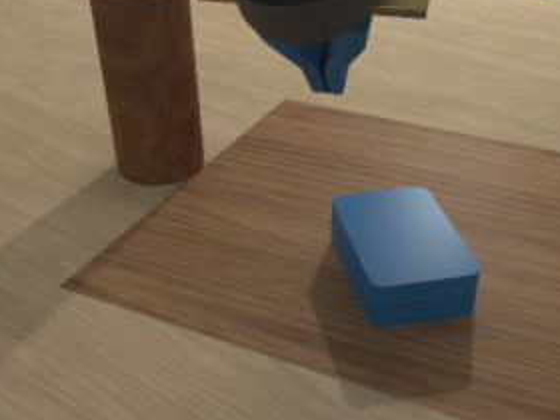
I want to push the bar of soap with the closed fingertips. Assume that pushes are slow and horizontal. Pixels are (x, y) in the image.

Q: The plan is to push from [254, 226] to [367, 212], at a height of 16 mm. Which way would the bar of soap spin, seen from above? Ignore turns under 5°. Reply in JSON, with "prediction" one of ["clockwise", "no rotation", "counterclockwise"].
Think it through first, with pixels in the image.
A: In the image, it goes mostly right.
The center of mass is at [399, 252]. Projected to the push's height, it's at [400, 245].
The push's line passes above the center of mass.
Pushing right, above the center of mass, turns it clockwise.
Answer: {"prediction": "clockwise"}
